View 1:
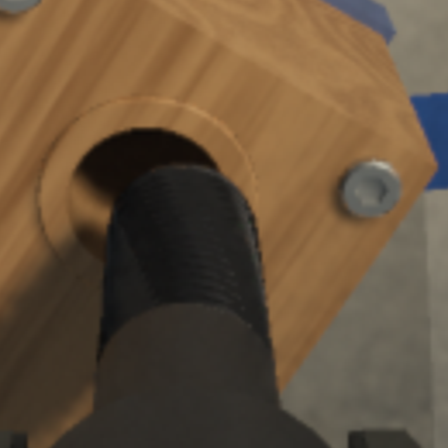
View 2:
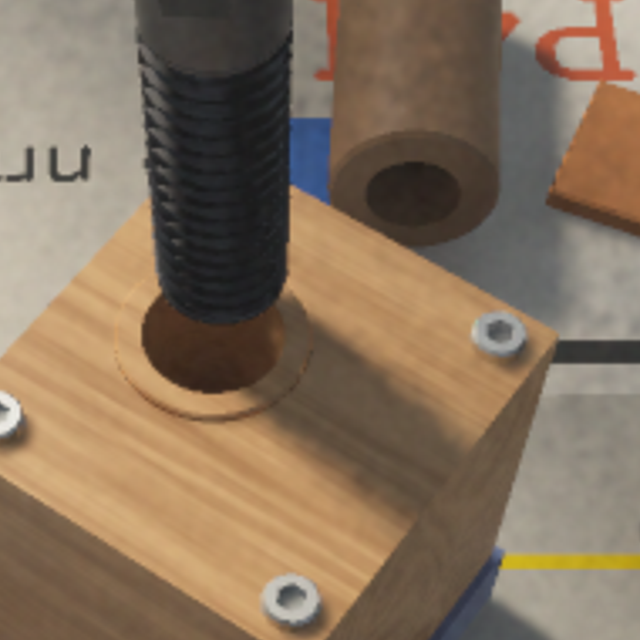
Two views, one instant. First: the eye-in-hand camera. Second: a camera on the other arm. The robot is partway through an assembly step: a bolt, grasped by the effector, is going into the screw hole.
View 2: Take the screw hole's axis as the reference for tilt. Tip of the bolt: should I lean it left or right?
Left.
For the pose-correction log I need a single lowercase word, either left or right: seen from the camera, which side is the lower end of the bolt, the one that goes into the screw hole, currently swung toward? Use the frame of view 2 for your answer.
right
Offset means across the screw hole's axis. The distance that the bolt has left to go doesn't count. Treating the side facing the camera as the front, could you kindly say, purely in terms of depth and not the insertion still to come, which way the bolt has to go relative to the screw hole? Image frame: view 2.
Toward the front
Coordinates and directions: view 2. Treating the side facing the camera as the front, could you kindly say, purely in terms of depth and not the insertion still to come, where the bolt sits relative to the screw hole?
Behind it
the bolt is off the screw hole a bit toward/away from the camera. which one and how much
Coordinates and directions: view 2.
away, 3.7 mm
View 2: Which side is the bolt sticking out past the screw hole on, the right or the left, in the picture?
right
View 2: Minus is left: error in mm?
0.9 mm
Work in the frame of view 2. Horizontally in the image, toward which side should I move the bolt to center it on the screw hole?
The left.
